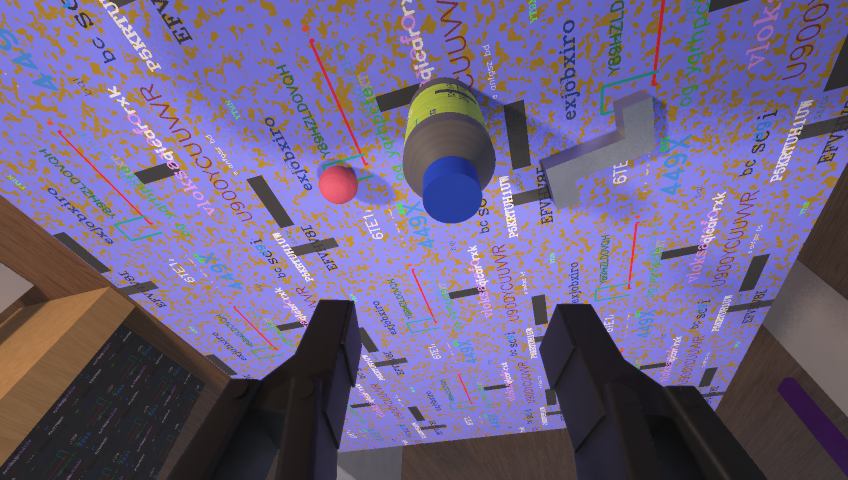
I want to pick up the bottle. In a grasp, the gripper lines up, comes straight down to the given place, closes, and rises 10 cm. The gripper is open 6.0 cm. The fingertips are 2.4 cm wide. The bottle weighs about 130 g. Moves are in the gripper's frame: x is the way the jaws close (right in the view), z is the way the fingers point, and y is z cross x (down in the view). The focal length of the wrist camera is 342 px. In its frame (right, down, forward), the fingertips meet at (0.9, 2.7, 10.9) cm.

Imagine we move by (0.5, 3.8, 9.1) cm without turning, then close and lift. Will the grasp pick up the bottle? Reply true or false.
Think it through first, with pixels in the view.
Open fingertips: (398, 236) and (498, 238)
Their height above the table: 9.1 cm
Way in: clear.
Between the pads: nothing. They close 1.3 cm to the side of it.
Answer: false
